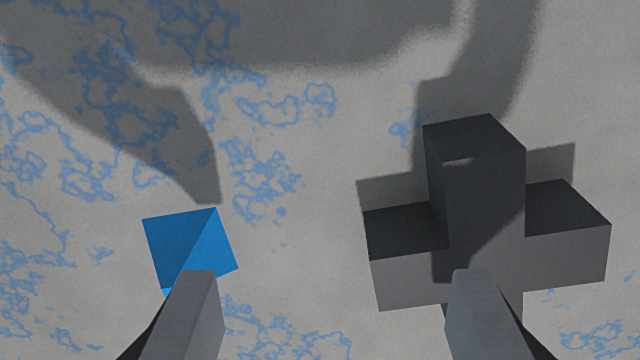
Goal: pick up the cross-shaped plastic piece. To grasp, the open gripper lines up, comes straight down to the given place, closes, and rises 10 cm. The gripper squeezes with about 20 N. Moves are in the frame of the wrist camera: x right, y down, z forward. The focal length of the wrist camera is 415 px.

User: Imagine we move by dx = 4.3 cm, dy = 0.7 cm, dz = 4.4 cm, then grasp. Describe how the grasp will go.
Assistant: It's held firmly, and lifts cleanly.
